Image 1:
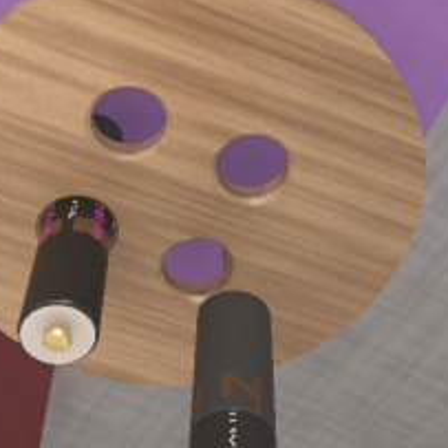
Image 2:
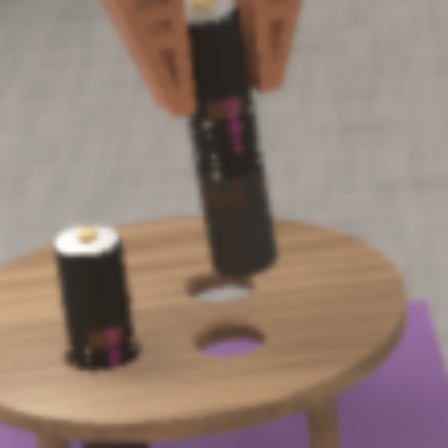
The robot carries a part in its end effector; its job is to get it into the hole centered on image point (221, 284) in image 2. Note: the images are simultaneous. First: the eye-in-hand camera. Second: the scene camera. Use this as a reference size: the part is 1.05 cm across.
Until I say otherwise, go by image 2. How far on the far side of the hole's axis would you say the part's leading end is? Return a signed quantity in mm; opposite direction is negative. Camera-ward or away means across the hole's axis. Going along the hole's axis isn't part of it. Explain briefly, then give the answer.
Image 2: tip at [245, 262], hole at [221, 284]
Image 1: tip at [234, 316], hole at [252, 169]
Let g be the gap along the axis, d the offset away from image 2's camera, and s the offset to the right in image 2
s ≈ 4.2 mm
In image 2 it looks 2.9 mm out along the axis: 0.91 g + 0.42 d = 2.9
In image 1 it looks 19.2 mm out along the axis: 0.59 g - 0.67 d + 0.46 s = 19.2
Solving: g = 10.7 mm, d = -16.3 mm
=> -16.3
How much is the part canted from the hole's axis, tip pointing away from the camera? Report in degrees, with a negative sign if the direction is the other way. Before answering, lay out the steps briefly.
If it were straight, the part would be seen about 65° from end-on
It's seen about 60° from end-on
Its tail end leans 65 - 60 = 5° towards the camera, so its tip points away from the camera
=> 5
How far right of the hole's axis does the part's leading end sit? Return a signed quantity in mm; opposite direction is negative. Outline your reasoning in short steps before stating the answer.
Tip at [245, 262], hole at [221, 284]
Gap along the axis ≈ 10.8 mm
Pushed straight in, it lands at [252, 324]
Its miss has a component of 26.4 px right
Scale that way ≈ 6.26 px/mm
Offset = 26.4 / 6.26 = 4.2 mm
=> 4.2
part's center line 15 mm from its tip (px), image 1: [233, 417]
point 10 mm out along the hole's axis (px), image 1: [259, 214]
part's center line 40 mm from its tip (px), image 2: [207, 32]
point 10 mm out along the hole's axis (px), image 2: [214, 228]
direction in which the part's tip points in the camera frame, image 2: [0.11, 0.83, 0.55]
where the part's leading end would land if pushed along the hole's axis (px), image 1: [229, 260]
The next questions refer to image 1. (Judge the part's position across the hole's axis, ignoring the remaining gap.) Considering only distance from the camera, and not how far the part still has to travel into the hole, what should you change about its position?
Move it closer to the camera
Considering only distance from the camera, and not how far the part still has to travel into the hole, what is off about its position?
It is too far from the camera
